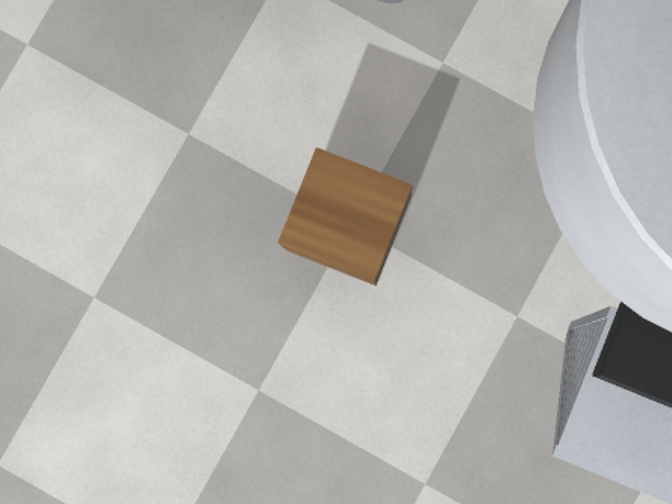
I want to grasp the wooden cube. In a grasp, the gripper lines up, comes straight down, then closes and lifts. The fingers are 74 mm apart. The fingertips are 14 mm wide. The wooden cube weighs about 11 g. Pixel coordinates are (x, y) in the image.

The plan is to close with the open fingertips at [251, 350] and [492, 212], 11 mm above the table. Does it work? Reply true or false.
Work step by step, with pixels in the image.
Way in: clear.
The fingers overlap it by 15 mm from their tips.
They only catch its edge, so the first finger pushes it aside.
Answer: false
